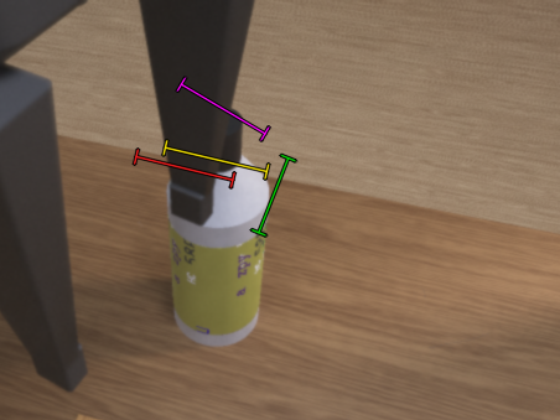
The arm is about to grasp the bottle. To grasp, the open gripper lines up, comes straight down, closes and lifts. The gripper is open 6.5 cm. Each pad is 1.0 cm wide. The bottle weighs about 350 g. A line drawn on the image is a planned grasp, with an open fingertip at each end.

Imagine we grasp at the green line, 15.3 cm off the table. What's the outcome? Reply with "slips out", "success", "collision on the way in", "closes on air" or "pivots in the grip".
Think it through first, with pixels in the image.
Open fingertips: [258, 232] and [288, 158]
Way in: clear.
Between the pads: nothing. They close 1.7 cm to the side of it.
Answer: closes on air
